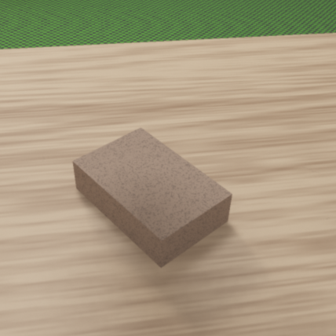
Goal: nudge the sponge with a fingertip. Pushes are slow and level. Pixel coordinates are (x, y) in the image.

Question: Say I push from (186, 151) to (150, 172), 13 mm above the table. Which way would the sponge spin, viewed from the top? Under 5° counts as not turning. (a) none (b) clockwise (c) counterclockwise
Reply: c
